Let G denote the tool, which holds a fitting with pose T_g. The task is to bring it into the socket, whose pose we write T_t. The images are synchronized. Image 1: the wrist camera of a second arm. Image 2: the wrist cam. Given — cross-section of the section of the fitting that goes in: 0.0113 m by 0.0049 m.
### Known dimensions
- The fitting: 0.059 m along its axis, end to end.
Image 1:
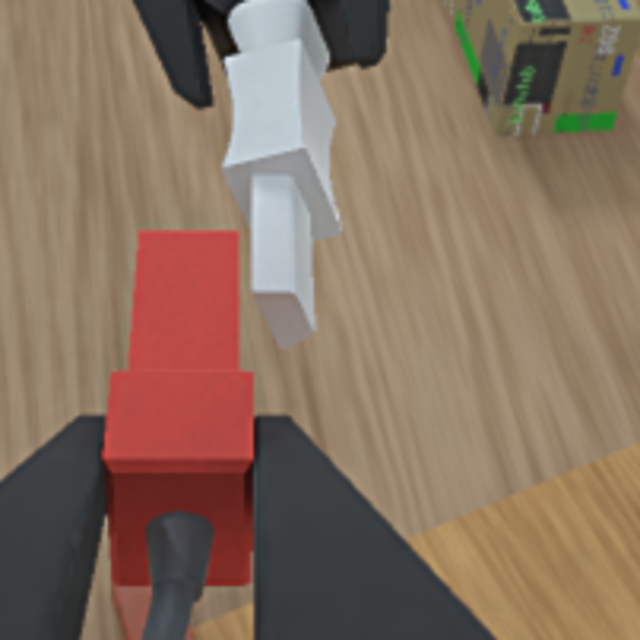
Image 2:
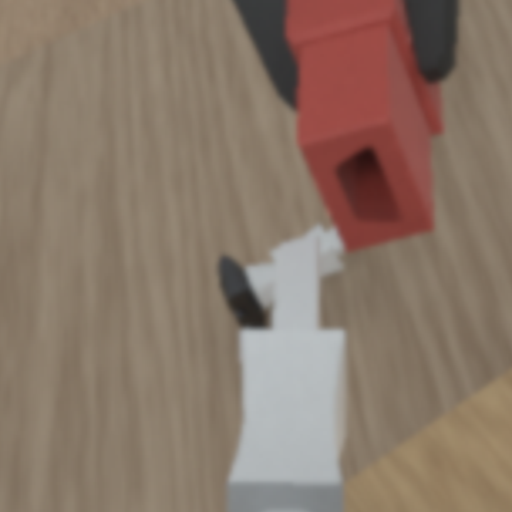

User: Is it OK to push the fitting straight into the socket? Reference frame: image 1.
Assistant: No. Twist the fitting 19 deg counterclockwise, as seen from its back end. Move the fitting 10.8 mm left and 7.8 mm closer to the camera. Then guide it straight in.
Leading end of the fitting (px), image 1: x=285, y=317
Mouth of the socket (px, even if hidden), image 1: x=190, y=281
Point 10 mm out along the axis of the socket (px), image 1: x=193, y=213
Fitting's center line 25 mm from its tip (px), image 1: x=282, y=159
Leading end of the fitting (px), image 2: x=299, y=270
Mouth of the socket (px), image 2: x=366, y=189
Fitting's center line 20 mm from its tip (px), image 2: x=293, y=401
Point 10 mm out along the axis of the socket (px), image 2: x=366, y=249
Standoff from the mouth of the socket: 1.4 mm
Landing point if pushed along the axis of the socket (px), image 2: x=299, y=261
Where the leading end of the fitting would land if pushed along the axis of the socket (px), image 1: x=285, y=327
